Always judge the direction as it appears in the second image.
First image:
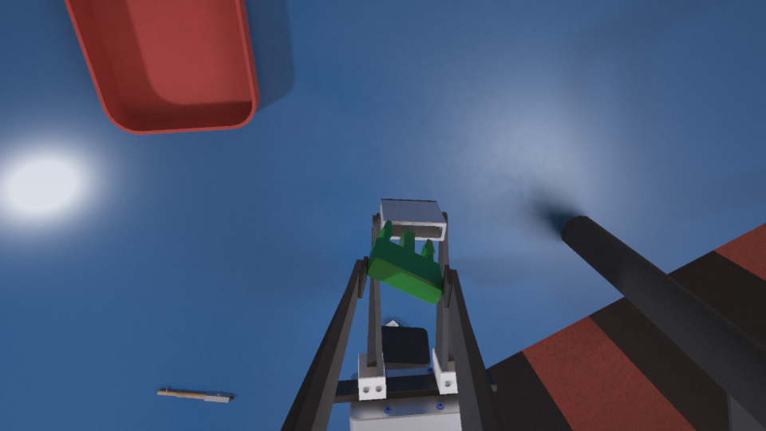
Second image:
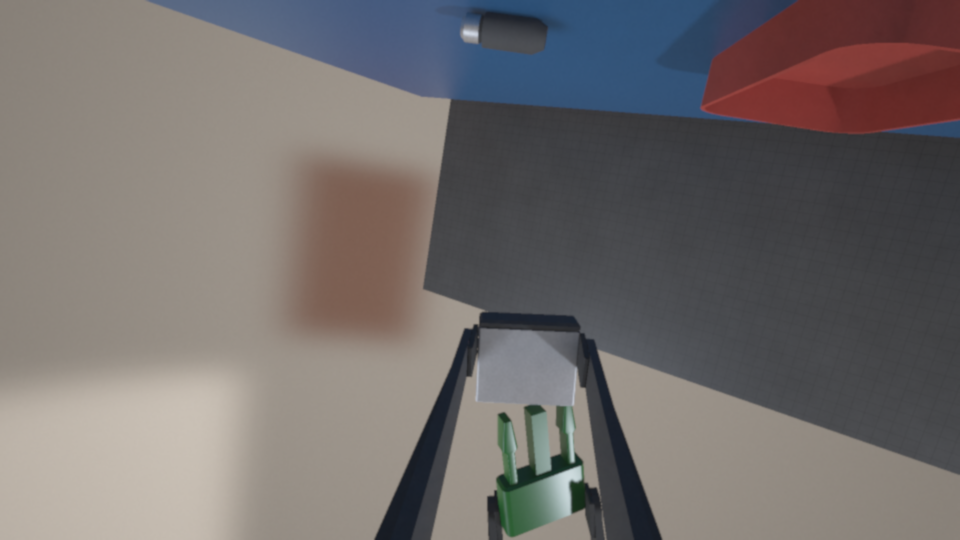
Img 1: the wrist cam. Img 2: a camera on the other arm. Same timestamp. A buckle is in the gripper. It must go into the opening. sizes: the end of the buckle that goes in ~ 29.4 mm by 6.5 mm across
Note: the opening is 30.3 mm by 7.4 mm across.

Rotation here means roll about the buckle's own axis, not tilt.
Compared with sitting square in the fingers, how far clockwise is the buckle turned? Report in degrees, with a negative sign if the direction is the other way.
-21
